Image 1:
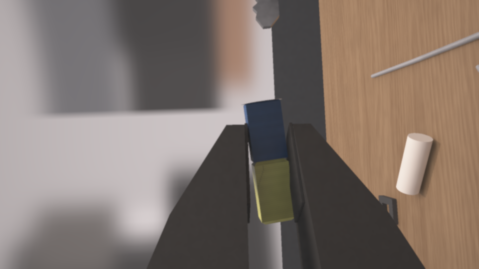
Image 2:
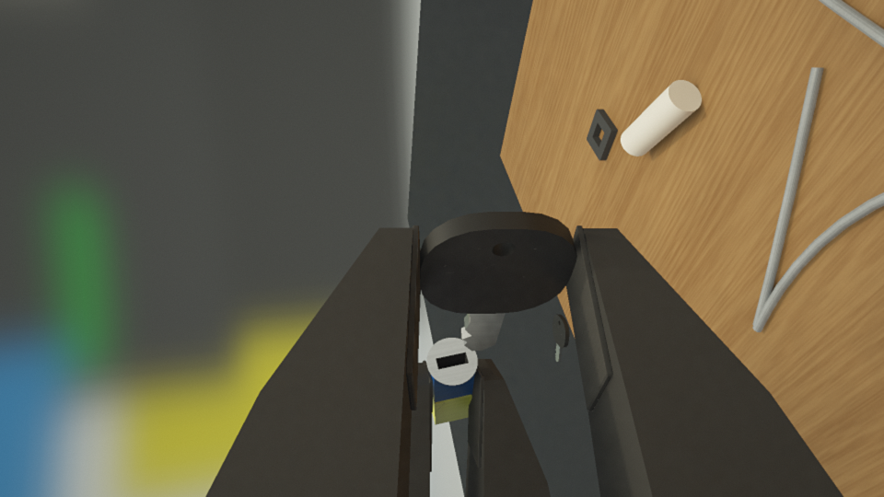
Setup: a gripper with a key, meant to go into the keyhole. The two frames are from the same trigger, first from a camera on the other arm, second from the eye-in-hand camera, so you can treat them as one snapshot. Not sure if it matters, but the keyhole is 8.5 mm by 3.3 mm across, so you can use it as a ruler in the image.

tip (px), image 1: (266, 27)
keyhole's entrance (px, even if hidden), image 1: (261, 102)
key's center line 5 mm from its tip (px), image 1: (265, 11)
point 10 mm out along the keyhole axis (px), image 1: (257, 72)
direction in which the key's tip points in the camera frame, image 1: [0.08, 1.00, 0.05]
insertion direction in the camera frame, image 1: [0.14, 0.99, 0.03]
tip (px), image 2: (476, 345)
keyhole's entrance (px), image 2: (452, 360)
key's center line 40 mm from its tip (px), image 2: (501, 243)
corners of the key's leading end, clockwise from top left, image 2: (470, 340), (480, 339), (481, 350), (471, 350)
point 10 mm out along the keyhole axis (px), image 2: (452, 344)
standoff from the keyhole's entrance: 22.3 mm
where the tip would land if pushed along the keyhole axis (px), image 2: (471, 383)
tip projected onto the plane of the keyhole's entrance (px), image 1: (276, 98)
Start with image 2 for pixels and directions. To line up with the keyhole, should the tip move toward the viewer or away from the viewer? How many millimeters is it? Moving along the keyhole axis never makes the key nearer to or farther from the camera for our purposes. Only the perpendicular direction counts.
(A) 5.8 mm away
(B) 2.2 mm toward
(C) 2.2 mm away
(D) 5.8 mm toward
A
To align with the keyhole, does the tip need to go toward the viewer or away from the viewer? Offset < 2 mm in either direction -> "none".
away
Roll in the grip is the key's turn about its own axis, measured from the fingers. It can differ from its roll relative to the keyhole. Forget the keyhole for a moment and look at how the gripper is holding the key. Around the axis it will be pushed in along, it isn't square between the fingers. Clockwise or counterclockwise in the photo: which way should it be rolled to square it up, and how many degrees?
clockwise, 3 degrees
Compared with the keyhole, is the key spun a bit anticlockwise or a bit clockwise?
clockwise
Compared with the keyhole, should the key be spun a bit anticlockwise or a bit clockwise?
anticlockwise
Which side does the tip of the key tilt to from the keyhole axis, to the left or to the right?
left
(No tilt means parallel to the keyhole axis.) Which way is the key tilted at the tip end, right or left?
Left
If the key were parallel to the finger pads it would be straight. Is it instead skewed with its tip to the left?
yes
